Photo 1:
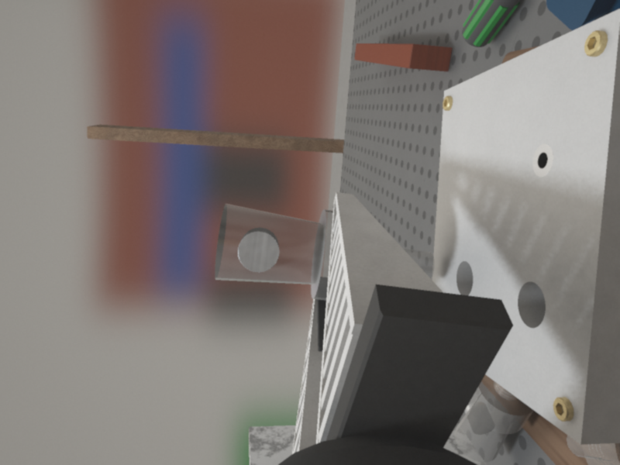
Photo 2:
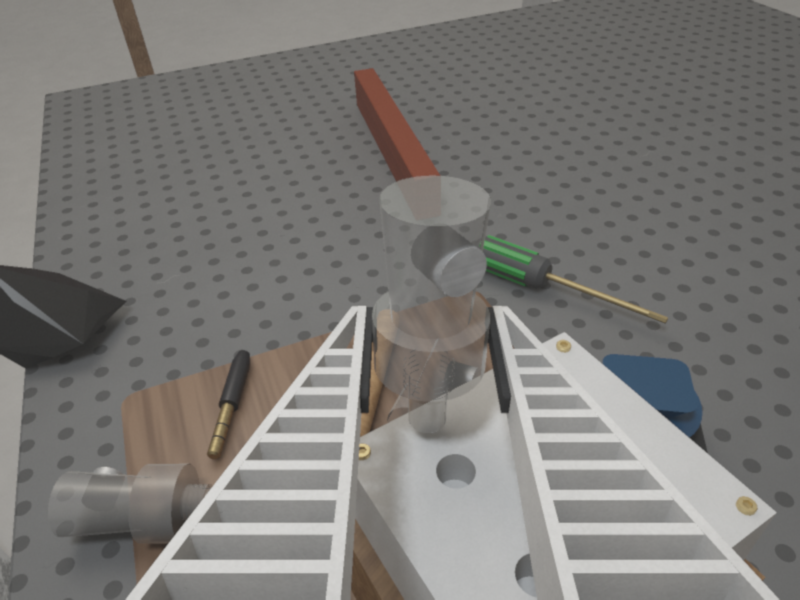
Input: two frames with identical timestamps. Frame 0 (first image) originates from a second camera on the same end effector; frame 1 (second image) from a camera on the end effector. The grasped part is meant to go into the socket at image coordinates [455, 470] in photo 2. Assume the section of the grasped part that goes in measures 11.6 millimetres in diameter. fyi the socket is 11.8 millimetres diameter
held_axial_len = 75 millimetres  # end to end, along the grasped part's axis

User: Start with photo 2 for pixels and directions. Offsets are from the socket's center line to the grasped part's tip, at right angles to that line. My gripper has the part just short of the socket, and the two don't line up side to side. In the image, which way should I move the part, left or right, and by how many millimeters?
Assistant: Right, 9 mm
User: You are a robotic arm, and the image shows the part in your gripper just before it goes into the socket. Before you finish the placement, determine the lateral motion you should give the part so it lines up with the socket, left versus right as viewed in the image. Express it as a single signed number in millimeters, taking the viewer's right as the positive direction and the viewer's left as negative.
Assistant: +9 mm
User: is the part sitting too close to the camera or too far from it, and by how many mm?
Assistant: too far from the camera, 14 mm
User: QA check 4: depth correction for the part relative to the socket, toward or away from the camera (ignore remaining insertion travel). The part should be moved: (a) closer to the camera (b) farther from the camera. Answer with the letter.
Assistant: a
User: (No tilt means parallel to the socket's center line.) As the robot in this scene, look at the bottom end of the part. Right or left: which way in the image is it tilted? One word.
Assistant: left
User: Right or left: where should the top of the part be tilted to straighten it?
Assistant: left
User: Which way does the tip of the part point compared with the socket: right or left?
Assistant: Left
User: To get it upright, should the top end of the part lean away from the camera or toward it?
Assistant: toward
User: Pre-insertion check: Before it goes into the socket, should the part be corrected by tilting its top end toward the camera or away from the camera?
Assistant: Its top end should be tilted 6° toward the camera.
